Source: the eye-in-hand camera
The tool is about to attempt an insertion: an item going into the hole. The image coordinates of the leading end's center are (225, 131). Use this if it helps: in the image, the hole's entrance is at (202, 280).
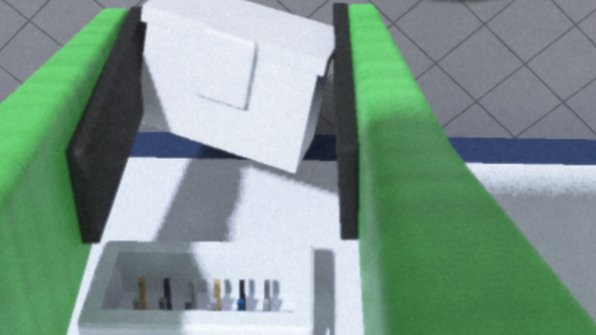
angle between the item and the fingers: 92°
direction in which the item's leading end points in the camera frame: [-0.19, 0.90, 0.39]
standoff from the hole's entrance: 11.1 mm
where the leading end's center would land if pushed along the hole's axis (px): (228, 200)
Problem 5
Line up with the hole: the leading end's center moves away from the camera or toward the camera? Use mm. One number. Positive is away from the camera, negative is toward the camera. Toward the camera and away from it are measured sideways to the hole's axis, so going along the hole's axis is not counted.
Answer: -13.9
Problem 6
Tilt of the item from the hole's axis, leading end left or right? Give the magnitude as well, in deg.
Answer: left, 10°
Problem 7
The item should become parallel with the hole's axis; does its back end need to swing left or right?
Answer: left
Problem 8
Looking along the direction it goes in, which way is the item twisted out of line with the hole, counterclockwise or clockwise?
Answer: It's twisted 15° clockwise out of line.
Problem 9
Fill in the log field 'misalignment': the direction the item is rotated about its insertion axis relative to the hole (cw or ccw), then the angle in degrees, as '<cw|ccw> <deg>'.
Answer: cw 15
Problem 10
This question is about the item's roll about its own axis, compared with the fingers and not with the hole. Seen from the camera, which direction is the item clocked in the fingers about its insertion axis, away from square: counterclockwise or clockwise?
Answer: clockwise
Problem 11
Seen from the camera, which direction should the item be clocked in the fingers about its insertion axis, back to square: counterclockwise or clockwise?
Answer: counterclockwise
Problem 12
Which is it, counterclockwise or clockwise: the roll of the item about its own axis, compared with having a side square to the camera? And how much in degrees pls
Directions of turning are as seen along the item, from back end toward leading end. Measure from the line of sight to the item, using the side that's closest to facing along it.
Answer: clockwise, 15°
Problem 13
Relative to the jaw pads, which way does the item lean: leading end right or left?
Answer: left
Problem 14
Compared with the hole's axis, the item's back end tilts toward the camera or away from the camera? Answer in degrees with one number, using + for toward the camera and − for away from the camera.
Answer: 0
